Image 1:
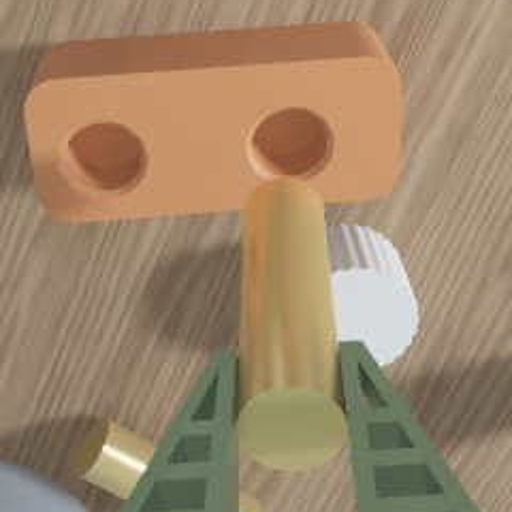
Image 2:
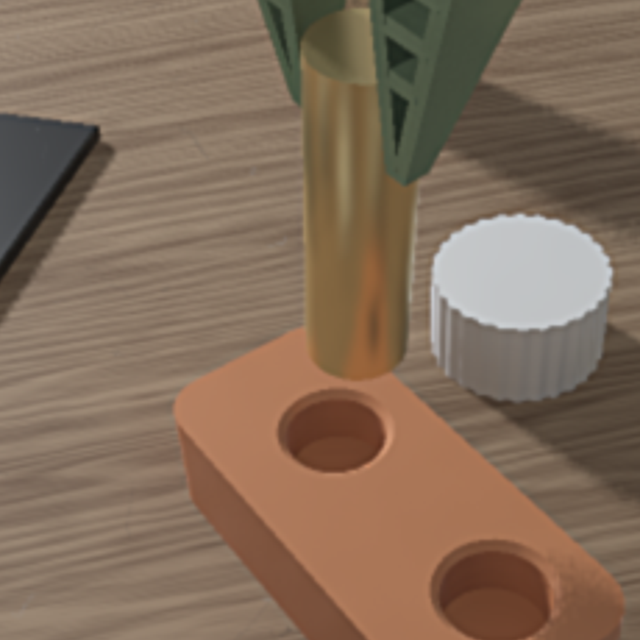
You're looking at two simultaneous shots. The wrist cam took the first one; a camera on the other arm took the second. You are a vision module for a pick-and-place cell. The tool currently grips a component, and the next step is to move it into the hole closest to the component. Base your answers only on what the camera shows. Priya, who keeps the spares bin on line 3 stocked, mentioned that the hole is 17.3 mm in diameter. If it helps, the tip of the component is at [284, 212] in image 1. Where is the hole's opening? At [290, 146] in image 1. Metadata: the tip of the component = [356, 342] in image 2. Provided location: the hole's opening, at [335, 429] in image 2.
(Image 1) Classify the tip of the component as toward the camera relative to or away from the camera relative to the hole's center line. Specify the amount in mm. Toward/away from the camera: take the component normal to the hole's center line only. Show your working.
Image 1: tip at [284, 212], hole at [290, 146]
Image 2: tip at [356, 342], hole at [335, 429]
Let g be the gap along the axis, d the offset away from image 1's camera, and s the offset to the right in image 1
s ≈ -4.2 mm
In image 1 it looks 12.5 mm out along the axis: 0.5 g + 0.87 d + 0.02 s = 12.5
In image 2 it looks 4.2 mm across the axis (right is positive): 0.75 d - 0.66 s = 4.2
Solving: g = 21.9 mm, d = 1.9 mm
Answer: 1.9 mm away
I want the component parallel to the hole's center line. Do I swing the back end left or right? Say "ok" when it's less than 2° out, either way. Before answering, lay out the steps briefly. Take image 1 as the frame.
Tip at [284, 212]
50 mm back along its center line: [290, 403]
If it were straight, that would be at [321, 401]
The difference has a component of 30.0 px left
At about 6.74 px/mm, that's 30.0 / 6.74 = 4.5 mm
Its back end leans asin(4.5 / 50) = 5° that way, so its tip points right
Answer: Right
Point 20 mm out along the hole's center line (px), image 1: [301, 194]
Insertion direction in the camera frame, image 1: [-0.06, -0.37, 0.93]
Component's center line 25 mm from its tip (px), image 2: [359, 223]
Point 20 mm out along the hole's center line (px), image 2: [329, 344]
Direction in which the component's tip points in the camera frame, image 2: [0.03, 0.64, 0.77]
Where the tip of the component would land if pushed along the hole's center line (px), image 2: [361, 436]
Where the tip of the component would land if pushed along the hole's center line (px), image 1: [273, 157]
